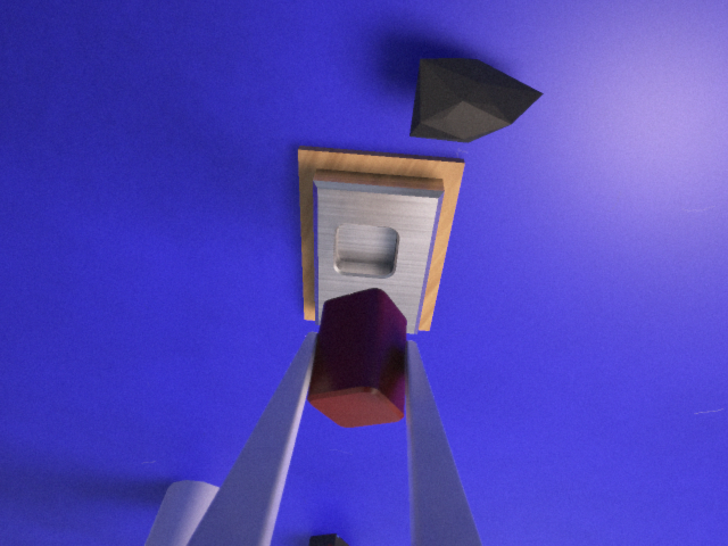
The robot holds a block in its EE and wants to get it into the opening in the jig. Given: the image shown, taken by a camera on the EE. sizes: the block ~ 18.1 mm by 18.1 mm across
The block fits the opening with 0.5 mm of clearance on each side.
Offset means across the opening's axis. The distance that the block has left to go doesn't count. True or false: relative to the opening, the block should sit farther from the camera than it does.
True
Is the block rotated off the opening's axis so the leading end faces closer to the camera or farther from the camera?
Closer
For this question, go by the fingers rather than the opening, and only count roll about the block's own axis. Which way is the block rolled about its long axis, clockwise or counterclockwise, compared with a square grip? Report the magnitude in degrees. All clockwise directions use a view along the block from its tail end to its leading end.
31° counterclockwise
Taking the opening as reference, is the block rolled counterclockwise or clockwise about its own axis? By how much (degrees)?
31° counterclockwise
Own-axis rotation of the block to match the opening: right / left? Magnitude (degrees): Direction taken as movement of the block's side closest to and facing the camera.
31° right
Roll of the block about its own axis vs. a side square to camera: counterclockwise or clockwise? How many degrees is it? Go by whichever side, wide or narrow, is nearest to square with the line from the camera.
32° counterclockwise
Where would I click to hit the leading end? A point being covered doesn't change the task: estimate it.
(365, 310)
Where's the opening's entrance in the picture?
(365, 252)
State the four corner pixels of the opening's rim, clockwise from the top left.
(336, 224), (398, 229), (392, 277), (335, 272)
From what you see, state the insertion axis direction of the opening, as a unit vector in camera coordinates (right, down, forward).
[0.08, -0.62, 0.78]
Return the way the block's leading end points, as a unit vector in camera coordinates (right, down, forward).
[0.09, -0.76, 0.64]
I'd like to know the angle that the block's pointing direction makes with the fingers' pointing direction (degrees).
23
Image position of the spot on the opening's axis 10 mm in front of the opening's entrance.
(363, 271)
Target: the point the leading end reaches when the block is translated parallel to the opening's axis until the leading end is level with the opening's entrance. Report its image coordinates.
(371, 248)
